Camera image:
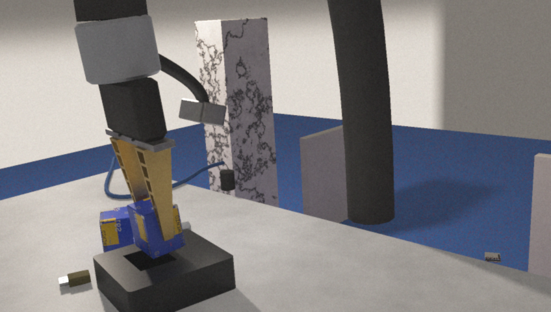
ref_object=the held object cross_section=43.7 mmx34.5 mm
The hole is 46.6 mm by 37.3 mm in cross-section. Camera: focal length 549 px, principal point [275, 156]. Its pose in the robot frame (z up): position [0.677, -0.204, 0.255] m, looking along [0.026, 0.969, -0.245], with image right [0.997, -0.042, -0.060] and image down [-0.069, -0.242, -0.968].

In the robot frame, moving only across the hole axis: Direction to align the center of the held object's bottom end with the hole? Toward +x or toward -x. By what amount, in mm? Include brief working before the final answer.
Move to the right ≈ -11.8 mm, along [0.98, 0.21, 0.00]
Move away from the viewer ≈ -3.1 mm, along [-0.21, 0.98, 0.00]
x: -11.8 × 0.98 + -3.1 × -0.21 = -10.9 mm
Answer: -x, 10.9 mm
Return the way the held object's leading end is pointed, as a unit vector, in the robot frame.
[0.07, 0.04, -1.00]
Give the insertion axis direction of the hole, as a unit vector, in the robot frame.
[0.00, 0.00, -1.00]
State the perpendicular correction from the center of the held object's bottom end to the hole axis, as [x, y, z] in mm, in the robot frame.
[-10.8, -5.5, 0.0]
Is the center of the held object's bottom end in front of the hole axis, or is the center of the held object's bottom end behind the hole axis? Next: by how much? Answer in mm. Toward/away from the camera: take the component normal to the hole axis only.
Can't tell exactly from this view: probably between 1.0 mm in front and 10.0 mm behind. I'd look again from closer, or from another side.
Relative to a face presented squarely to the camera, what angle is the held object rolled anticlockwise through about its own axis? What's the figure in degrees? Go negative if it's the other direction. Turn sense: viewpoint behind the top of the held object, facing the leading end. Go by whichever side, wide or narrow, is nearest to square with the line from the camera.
20
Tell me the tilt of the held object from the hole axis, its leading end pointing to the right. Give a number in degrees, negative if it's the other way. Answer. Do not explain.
5
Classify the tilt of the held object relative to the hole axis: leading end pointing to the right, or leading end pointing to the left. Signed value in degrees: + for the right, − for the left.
5
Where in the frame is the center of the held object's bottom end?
[160, 246]
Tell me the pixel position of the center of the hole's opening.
[149, 257]
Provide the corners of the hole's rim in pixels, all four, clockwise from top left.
[122, 255], [157, 245], [177, 259], [140, 271]
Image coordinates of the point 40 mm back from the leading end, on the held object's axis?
[152, 209]
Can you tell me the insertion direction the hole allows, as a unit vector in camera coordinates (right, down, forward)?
[0.06, 0.97, 0.24]
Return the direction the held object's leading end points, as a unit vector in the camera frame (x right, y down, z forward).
[0.13, 0.95, 0.28]
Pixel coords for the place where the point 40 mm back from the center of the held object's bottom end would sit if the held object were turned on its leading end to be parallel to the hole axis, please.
[155, 208]
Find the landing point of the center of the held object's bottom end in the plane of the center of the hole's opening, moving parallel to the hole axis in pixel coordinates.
[161, 254]
